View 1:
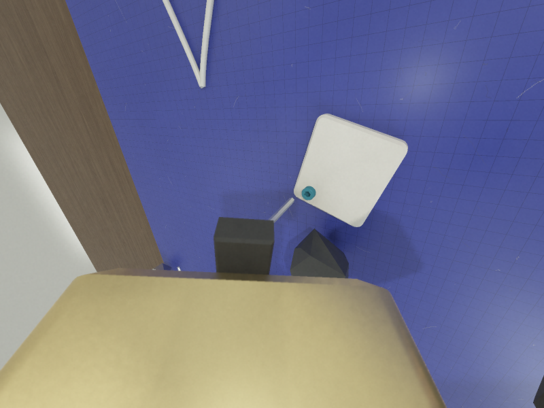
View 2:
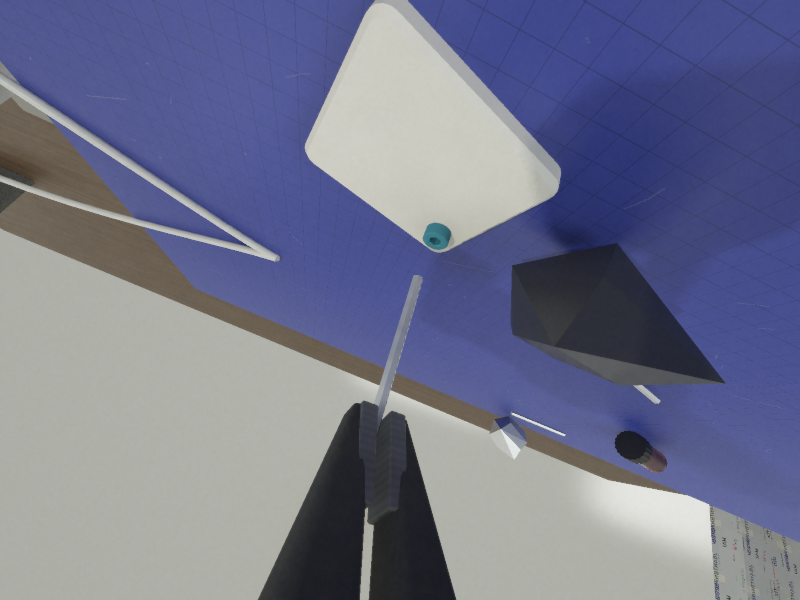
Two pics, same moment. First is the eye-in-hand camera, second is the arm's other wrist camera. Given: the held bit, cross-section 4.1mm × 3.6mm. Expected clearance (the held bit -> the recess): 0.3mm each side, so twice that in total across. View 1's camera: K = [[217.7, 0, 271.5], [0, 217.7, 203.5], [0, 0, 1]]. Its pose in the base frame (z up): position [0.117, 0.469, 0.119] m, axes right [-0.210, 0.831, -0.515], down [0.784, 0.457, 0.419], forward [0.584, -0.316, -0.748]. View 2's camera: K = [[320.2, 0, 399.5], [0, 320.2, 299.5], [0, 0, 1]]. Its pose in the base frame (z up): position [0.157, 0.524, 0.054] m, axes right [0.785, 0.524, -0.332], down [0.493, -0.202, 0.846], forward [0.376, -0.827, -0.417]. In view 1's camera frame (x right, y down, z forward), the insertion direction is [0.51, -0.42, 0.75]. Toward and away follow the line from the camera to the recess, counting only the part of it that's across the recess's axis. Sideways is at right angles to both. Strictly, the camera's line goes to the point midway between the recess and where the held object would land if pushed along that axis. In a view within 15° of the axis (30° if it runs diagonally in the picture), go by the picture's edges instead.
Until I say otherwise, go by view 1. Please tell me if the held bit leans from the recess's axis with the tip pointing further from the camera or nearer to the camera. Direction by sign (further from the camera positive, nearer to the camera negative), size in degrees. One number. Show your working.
If it were straight, the held bit would be seen about 37° from end-on
It's seen about 39° from end-on
Its tail end leans 39 - 37 = 2° further from the camera, so its tip points nearer to the camera
=> -2

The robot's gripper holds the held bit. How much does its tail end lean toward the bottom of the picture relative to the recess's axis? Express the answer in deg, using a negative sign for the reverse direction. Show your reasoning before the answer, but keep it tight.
Tip at (291, 199)
20 mm back along its center line: (278, 214)
If it were straight, that would be at (278, 212)
The difference has a component of 1.3 px toward the bottom of the picture
At about 1.56 px/mm, that's 1.3 / 1.56 = 0.8 mm
Its tail end leans asin(0.8 / 20) = 2° that way, so its tip points toward the top of the picture
=> 2

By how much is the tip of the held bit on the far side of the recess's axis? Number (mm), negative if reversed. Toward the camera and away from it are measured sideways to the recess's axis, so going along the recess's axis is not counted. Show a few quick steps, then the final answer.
View 1: tip at (291, 199), recess at (307, 194)
View 2: tip at (418, 277), recess at (434, 242)
Let g be the gap along the axis, d the offset away from view 1's camera, and s the offset downward in view 1
s ≈ -4.8 mm
In view 1 it looks 10.2 mm out along the axis: 0.55 g + 0.84 d + 0.02 s = 10.2
In view 2 it looks 14.1 mm out along the axis: 0.81 g + 0.45 d - 0.38 s = 14.1
Solving: g = 13.1 mm, d = 3.7 mm
=> 3.7
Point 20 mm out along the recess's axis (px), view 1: (295, 206)
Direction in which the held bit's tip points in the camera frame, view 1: [0.51, -0.47, 0.72]
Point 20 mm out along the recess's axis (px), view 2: (418, 286)
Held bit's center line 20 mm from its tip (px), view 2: (403, 325)
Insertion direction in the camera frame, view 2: [0.33, -0.85, 0.42]
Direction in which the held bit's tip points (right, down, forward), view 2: [0.28, -0.87, 0.41]
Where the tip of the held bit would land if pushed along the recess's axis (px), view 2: (428, 249)
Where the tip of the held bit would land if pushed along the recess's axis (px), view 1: (299, 192)
